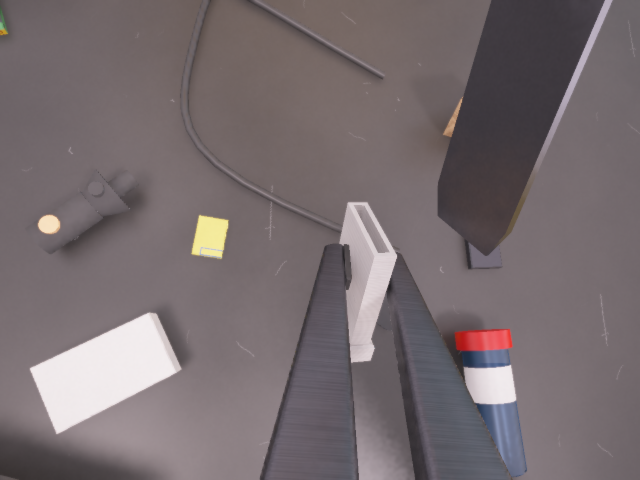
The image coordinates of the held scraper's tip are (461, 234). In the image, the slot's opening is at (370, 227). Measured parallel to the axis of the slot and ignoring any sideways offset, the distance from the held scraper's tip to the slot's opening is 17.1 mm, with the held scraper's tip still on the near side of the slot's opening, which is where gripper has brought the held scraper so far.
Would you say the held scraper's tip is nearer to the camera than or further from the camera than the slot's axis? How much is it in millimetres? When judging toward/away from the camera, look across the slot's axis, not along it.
Nearer, 17.7 mm

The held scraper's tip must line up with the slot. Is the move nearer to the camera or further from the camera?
Further

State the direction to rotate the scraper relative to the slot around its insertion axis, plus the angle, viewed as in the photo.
clockwise, 11°

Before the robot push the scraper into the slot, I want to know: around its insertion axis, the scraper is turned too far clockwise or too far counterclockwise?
Too far counterclockwise

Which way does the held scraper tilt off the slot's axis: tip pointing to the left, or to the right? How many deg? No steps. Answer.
Right, 2 degrees

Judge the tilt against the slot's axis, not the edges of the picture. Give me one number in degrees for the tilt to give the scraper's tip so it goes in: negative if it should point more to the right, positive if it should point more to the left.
+2°
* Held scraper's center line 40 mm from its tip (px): (523, 58)
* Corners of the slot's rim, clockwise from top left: (353, 205), (364, 205), (390, 252), (378, 252)
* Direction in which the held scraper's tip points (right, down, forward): [-0.10, 0.82, 0.56]
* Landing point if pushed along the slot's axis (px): (439, 286)
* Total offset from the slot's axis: 29.5 mm
